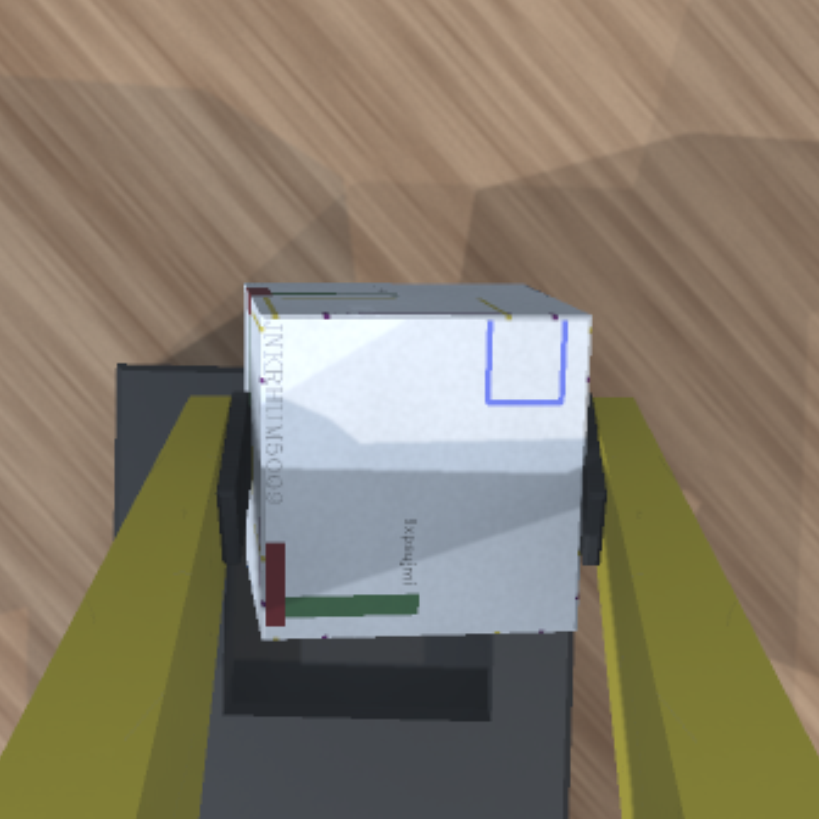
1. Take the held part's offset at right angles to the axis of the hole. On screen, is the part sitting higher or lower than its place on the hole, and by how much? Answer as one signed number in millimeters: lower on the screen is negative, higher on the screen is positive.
+19.9 mm

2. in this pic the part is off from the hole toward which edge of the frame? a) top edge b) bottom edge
a

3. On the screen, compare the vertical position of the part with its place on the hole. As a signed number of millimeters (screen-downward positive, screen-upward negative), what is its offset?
-19.9 mm

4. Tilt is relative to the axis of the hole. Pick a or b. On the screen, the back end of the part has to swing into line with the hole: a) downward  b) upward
b

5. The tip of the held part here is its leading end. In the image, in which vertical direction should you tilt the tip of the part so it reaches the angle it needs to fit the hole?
Down

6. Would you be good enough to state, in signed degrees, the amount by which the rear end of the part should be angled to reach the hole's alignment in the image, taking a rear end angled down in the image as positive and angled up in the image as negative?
-13°

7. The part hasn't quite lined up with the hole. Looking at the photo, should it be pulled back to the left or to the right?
It should be pulled back to the left.

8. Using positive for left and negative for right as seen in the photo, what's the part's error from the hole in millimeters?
-3.1 mm

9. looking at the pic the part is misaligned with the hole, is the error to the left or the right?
to the right

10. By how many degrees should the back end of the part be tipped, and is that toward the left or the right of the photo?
8°, toward the left.

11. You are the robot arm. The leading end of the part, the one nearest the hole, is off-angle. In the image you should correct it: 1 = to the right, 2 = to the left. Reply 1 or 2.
1

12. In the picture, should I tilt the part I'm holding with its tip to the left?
No
